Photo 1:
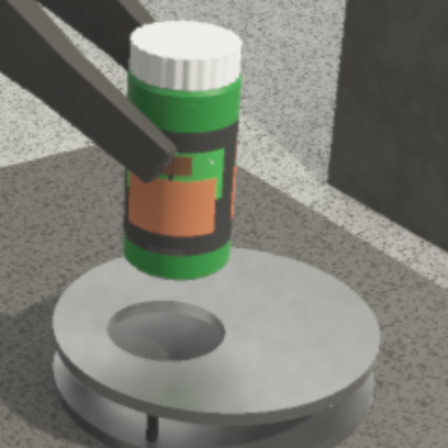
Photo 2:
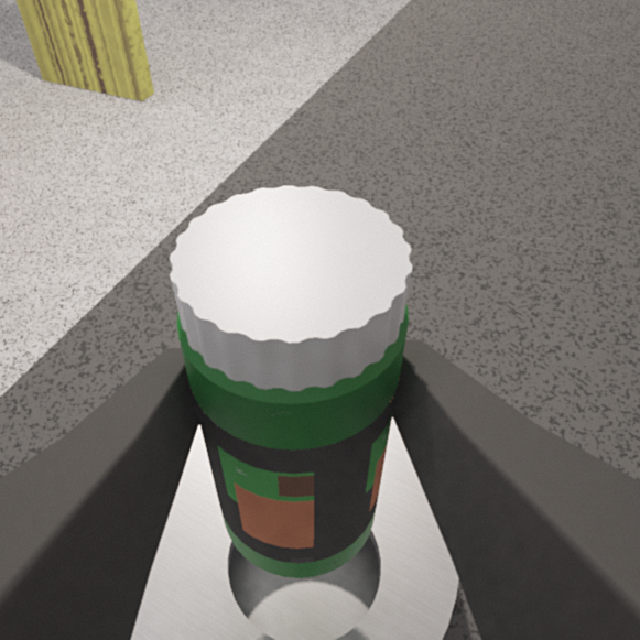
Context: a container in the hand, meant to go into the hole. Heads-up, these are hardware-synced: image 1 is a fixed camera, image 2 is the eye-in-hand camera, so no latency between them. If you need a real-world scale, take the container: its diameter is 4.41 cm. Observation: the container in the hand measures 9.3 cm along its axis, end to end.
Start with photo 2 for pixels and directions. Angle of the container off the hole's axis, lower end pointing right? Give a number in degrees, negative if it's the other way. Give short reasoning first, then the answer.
Lower end at [298, 501]
50 mm back along its center line: [294, 398]
If it were straight, that would be at [294, 398]
The difference has a component of 0.3 px right
At about 4.4 px/mm, that's 0.3 / 4.4 = 0.1 mm
Its rear end leans asin(0.1 / 50) = 0° that way
So: 0

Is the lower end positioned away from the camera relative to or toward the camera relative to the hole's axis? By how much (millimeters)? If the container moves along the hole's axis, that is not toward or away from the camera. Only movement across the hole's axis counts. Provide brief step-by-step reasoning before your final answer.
Photo 2: lower end at [298, 501], hole at [303, 559]
Photo 1: lower end at [176, 257], hole at [166, 329]
Let g be the gap along the axis, d the offset away from photo 2's camera, and s the offset to the right in photo 2
s ≈ -1.1 mm
In photo 2 it looks 15.3 mm out along the axis: 0.36 g + 0.93 d + 0.01 s = 15.3
In photo 1 it looks 30.1 mm out along the axis: 0.86 g - 0.22 d - 0.46 s = 30.1
Solving: g = 35.1 mm, d = 2.9 mm
So: 2.9 mm away

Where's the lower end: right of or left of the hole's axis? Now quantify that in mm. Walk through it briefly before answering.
Lower end at [298, 501], hole at [303, 559]
Gap along the axis ≈ 35.2 mm
Pushed straight in, it lands at [300, 551]
Its miss has a component of 3.3 px left
Scale that way ≈ 3.02 px/mm
Offset = 3.3 / 3.02 = 1.1 mm
So: 1.1 mm left
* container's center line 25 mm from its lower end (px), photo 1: [178, 202]
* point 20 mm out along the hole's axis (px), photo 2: [303, 533]
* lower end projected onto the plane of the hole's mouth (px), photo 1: [173, 330]
